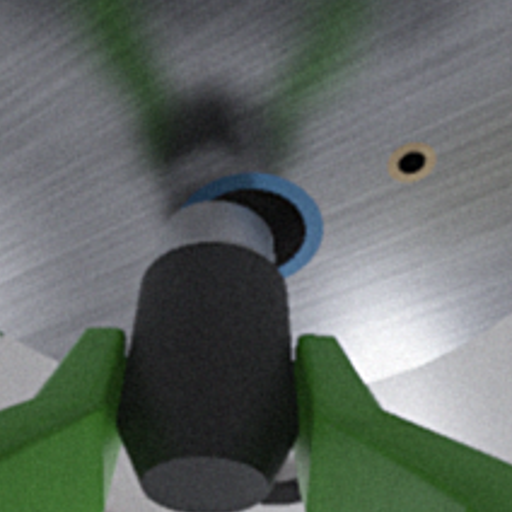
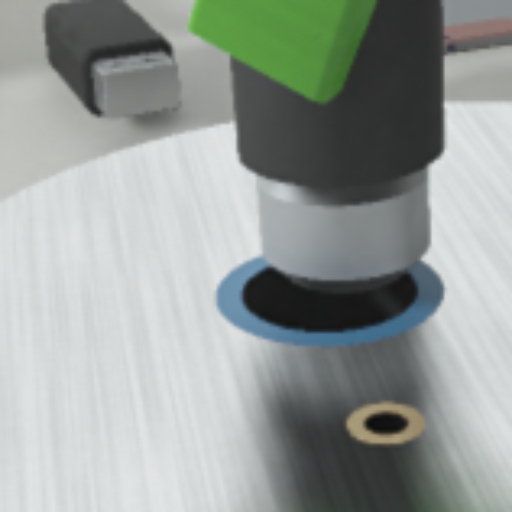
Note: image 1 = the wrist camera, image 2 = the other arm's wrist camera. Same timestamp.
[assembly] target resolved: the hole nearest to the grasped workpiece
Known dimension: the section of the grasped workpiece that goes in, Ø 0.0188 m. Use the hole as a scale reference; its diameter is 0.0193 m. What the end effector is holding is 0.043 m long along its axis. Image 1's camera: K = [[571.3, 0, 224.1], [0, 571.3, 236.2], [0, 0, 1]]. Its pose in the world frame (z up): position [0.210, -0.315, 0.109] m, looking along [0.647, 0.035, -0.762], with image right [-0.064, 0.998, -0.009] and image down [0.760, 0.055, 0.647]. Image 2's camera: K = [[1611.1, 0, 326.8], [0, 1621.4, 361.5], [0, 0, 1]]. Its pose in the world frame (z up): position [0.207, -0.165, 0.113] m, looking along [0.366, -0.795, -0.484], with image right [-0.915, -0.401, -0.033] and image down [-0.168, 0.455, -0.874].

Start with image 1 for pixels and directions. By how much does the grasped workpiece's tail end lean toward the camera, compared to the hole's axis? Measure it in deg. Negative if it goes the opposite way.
-1
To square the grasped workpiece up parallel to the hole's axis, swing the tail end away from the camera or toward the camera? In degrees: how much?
toward, 1°
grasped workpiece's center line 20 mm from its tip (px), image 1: (212, 327)
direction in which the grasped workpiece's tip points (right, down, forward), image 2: [0.05, 0.88, 0.47]
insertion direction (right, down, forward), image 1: [0.01, -0.65, 0.76]
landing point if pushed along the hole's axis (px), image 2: (347, 269)
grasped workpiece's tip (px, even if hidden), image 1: (216, 234)
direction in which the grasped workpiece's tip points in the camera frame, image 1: [0.02, -0.66, 0.75]
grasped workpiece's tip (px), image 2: (346, 267)
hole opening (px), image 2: (329, 291)
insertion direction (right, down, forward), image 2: [0.03, 0.87, 0.48]
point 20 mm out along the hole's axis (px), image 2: (323, 115)
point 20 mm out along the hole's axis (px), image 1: (252, 324)
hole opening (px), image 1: (249, 234)
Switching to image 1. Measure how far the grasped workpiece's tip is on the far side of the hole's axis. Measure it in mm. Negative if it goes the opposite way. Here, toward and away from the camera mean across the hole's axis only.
-0.1
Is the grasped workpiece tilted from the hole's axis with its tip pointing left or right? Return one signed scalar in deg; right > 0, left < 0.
+1
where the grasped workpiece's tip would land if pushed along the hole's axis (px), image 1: (216, 233)
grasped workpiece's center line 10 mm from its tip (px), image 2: (342, 182)
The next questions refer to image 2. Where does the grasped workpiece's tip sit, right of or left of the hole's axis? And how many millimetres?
right, 2.0 mm
